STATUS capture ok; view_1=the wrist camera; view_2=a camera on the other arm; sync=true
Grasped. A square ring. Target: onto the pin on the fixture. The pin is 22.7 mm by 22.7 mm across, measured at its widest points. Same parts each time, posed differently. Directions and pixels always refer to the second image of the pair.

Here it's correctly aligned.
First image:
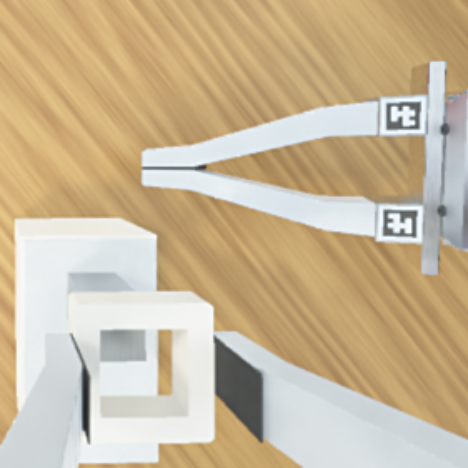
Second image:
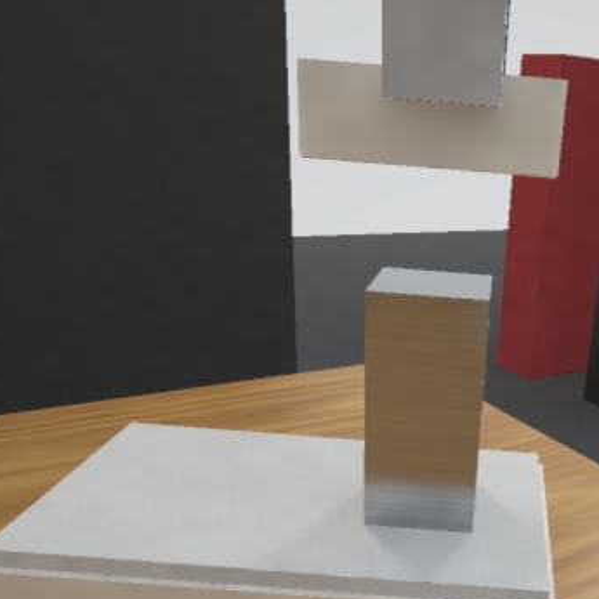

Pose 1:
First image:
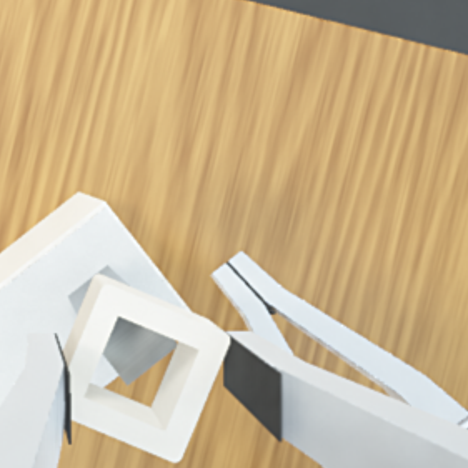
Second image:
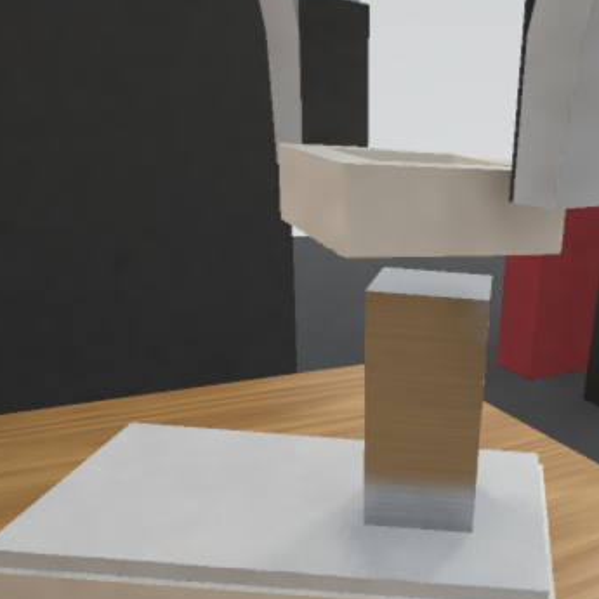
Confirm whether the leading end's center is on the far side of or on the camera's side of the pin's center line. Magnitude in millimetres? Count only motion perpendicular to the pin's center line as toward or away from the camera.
far side, 1.0 mm
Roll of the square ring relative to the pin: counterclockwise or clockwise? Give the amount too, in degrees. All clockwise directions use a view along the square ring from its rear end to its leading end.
counterclockwise, 29 degrees
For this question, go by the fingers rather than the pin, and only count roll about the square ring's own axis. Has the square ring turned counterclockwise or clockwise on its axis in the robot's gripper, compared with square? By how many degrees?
clockwise, 23 degrees
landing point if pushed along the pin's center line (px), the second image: (413, 280)

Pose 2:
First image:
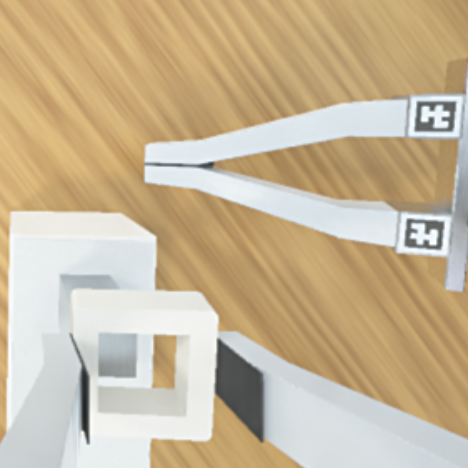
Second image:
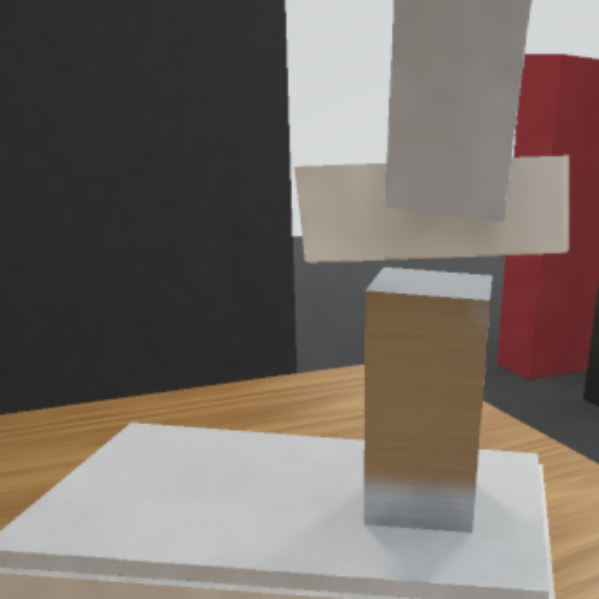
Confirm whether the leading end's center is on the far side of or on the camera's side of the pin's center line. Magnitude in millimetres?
camera's side, 8.4 mm
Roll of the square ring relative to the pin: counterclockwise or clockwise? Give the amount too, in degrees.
counterclockwise, 1 degree
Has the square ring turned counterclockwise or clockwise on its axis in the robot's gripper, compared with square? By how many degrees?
0 degrees
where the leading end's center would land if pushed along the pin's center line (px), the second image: (441, 292)

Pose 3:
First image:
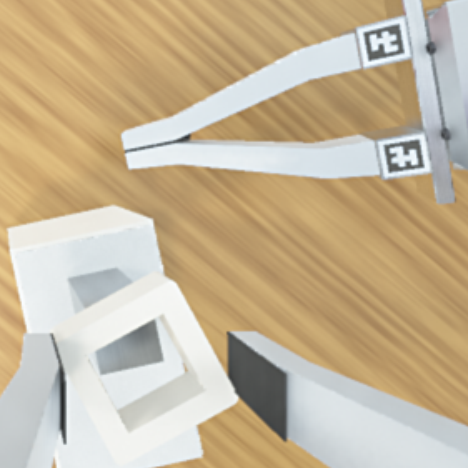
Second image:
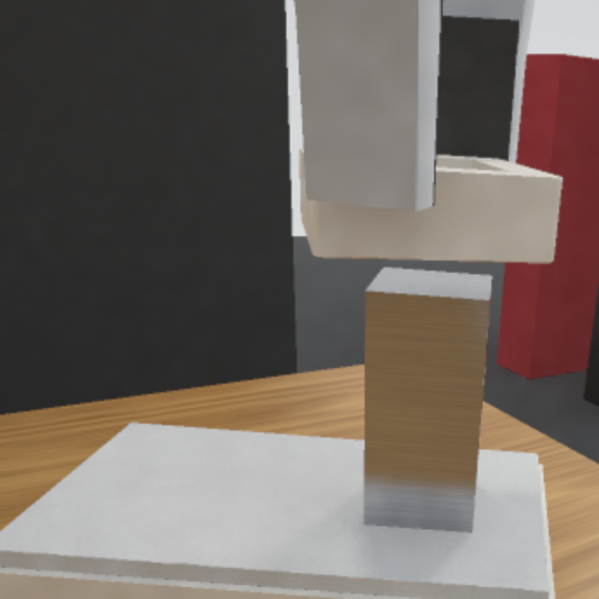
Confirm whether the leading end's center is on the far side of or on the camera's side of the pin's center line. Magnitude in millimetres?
far side, 0.5 mm
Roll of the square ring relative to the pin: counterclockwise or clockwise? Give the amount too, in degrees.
counterclockwise, 17 degrees
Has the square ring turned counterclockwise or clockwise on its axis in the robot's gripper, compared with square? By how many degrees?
counterclockwise, 28 degrees
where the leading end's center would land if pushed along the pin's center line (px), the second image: (416, 281)
